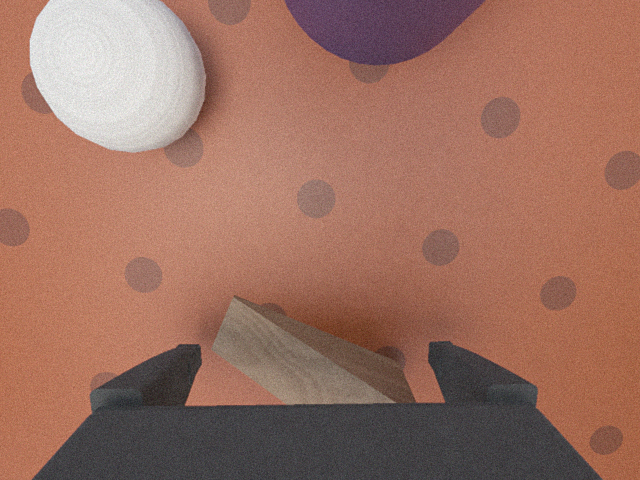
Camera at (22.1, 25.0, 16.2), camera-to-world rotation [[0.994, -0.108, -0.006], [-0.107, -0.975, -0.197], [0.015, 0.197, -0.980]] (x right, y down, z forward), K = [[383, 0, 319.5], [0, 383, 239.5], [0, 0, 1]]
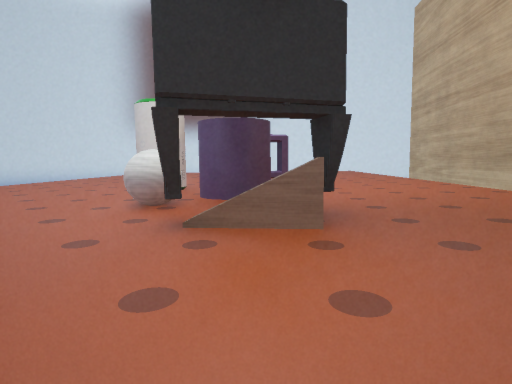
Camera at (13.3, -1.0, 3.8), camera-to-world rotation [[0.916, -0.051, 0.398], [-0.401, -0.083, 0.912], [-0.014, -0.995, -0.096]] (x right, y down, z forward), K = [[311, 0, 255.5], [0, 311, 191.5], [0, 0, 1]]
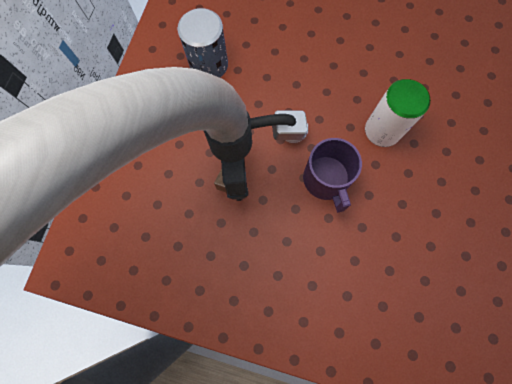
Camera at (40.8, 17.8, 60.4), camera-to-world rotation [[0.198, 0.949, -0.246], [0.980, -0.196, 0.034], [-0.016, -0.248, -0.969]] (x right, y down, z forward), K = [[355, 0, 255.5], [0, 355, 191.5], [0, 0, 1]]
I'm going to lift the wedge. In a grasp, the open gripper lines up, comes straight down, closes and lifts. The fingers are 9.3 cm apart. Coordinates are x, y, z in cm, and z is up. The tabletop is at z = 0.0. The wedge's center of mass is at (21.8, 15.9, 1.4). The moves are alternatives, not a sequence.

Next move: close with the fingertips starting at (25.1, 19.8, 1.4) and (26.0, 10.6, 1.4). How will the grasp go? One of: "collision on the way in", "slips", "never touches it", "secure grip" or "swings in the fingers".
slips

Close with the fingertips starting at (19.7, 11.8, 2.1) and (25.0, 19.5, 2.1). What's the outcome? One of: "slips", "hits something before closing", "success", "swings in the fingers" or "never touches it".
success

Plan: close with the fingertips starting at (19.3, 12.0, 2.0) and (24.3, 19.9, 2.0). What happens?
It's held firmly, and lifts cleanly.

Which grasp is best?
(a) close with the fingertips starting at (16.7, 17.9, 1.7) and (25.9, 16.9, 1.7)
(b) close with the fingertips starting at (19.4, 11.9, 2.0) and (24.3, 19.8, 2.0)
(b)

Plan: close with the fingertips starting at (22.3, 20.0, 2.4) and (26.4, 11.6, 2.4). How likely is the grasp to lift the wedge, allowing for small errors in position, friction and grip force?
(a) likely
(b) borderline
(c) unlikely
c

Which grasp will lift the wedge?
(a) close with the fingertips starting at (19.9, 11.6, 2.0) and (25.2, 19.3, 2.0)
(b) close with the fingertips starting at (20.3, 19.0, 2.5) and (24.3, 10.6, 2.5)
(a)

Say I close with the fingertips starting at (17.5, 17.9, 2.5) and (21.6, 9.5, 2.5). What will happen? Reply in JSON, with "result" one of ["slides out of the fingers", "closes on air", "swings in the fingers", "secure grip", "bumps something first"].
{"result": "closes on air"}

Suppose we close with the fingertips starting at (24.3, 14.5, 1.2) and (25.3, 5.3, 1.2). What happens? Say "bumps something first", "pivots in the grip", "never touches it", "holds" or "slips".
bumps something first

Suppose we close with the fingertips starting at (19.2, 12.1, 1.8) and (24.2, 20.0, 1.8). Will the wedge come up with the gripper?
Yes

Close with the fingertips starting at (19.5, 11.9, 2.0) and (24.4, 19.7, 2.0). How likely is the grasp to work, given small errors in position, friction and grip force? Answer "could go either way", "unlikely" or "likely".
likely
